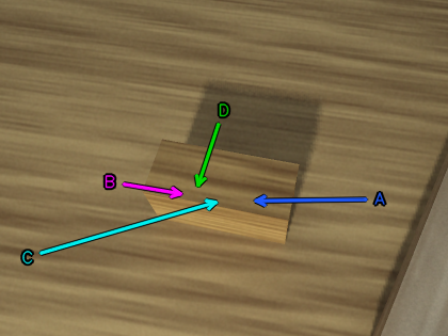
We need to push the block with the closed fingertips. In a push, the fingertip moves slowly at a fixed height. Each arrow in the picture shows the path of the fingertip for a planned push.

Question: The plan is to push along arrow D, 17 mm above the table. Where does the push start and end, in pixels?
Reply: From (218, 124) to (198, 185)

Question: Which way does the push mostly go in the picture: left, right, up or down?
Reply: down

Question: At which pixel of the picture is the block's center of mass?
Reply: (225, 193)

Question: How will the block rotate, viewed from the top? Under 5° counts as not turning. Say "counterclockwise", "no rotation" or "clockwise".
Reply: counterclockwise
